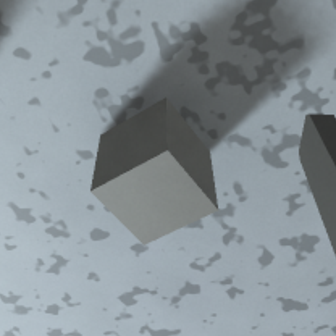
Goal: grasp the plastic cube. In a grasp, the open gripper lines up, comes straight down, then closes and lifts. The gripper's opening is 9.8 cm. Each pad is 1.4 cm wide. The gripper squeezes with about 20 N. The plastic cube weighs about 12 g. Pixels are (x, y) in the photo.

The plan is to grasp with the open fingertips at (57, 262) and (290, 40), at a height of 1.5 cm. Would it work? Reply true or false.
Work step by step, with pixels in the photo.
Way in: clear.
The fingers overlap it by 0.9 cm from their tips.
Width at the pads: 2.8 cm
Once gripped, the pads press on it head-on.
Weight: about 12 g
Center of mass: (155, 170), 0.2 cm horizontally from the middle of where it's gripped
The pads can hold that.
Answer: true
